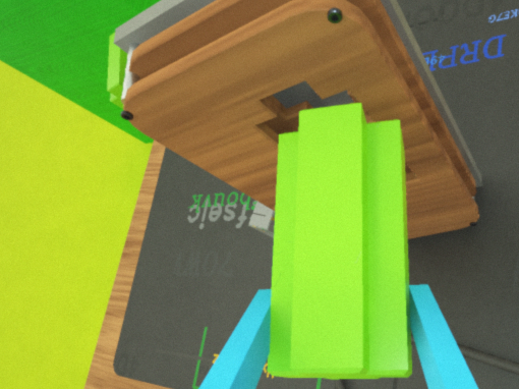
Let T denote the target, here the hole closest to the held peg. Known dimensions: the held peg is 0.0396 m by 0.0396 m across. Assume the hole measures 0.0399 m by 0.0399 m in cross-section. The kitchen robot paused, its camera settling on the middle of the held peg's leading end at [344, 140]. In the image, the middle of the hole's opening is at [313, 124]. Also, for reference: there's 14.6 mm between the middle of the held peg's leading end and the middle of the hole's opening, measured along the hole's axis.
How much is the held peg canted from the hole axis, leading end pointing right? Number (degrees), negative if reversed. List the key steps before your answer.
Leading end at [344, 140]
50 mm back along its center line: [343, 282]
If it were straight, that would be at [345, 282]
The difference has a component of 2.6 px left
At about 3.22 px/mm, that's 2.6 / 3.22 = 0.8 mm
Its back end leans asin(0.8 / 50) = 1° that way, so its leading end points right
Answer: +1
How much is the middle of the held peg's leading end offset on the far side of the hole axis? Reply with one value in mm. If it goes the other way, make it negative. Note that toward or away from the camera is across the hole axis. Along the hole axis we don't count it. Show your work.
Leading end at [344, 140], hole at [313, 124]
Gap along the axis ≈ 14.6 mm
Pushed straight in, it lands at [343, 104]
Its miss has a component of 21.1 px toward the camera
Scale that way ≈ 1.76 px/mm
Offset = 21.1 / 1.76 = 12.0 mm
Answer: -12.0
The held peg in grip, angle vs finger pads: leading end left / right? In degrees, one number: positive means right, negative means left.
+1
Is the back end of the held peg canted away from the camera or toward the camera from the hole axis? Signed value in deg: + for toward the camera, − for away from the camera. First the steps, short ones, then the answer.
If it were straight, the held peg would be seen about 57° from end-on
It's seen about 57° from end-on
Its back end leans 57 - 57 = 0°
Answer: 0
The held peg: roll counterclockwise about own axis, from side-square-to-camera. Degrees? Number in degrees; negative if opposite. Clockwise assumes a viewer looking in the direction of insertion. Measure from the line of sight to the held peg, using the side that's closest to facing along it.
+12
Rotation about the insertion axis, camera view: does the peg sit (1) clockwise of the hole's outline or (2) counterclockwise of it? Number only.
1
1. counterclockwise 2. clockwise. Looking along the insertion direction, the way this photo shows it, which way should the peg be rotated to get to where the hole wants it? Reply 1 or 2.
1
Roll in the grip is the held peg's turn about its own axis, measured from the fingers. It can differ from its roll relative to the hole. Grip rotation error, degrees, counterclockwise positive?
+10°
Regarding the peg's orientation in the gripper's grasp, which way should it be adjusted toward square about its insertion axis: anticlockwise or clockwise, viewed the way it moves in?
Clockwise
